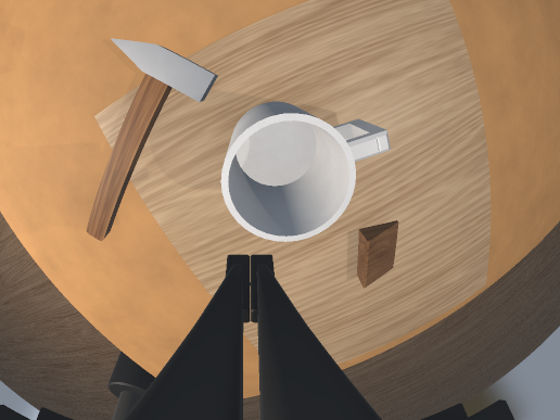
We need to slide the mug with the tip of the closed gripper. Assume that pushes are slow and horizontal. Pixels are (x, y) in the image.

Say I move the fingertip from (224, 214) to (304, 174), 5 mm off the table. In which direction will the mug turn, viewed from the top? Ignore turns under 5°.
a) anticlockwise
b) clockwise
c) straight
a
